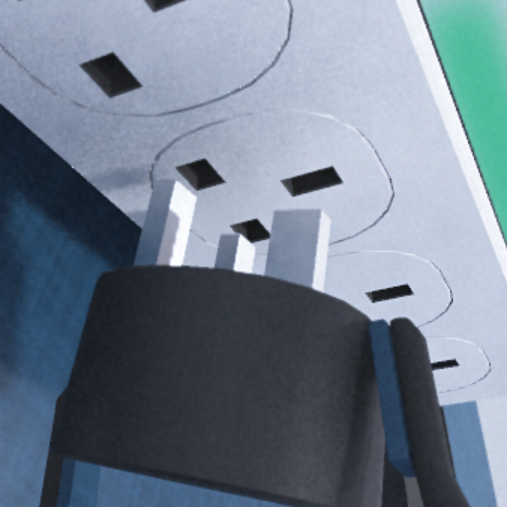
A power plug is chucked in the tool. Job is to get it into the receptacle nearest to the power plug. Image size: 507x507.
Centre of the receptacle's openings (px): (273, 192)
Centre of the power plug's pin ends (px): (259, 213)
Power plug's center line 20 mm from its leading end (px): (239, 339)
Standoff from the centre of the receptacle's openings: 11.1 mm
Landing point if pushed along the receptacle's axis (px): (257, 158)

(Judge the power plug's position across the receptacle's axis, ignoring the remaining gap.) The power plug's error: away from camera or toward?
Toward the camera.

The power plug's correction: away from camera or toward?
Away from the camera.

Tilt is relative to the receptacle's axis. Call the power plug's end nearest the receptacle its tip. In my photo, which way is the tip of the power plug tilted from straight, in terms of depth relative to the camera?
Toward the camera

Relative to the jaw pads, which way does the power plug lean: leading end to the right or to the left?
Right

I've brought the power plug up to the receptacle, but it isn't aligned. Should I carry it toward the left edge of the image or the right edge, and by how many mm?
The right edge, 2.6 mm
